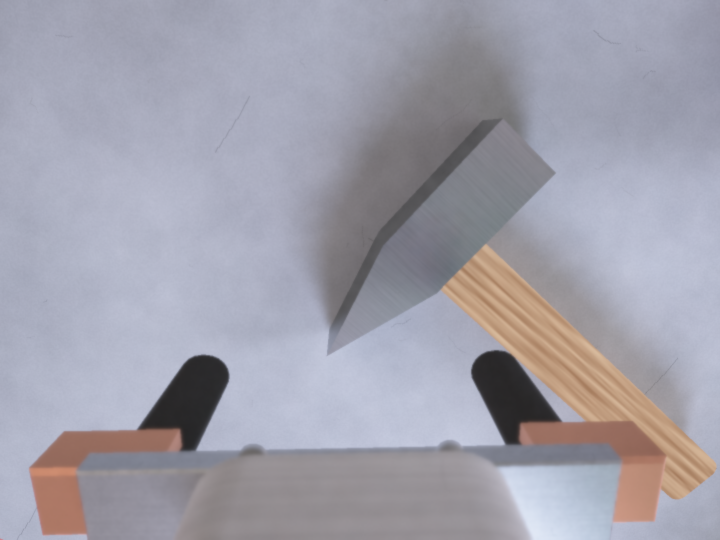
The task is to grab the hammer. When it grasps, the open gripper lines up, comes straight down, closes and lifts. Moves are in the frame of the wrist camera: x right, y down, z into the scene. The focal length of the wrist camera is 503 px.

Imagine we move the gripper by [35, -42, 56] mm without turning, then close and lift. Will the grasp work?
Yes

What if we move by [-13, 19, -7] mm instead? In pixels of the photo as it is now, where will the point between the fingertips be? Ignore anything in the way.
[302, 447]

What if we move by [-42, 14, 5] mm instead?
[210, 416]

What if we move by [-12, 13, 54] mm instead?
[324, 378]

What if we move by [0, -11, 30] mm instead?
[352, 323]

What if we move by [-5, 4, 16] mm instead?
[335, 375]

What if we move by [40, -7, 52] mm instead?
[454, 328]

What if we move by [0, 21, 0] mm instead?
[350, 446]

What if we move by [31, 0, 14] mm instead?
[450, 363]
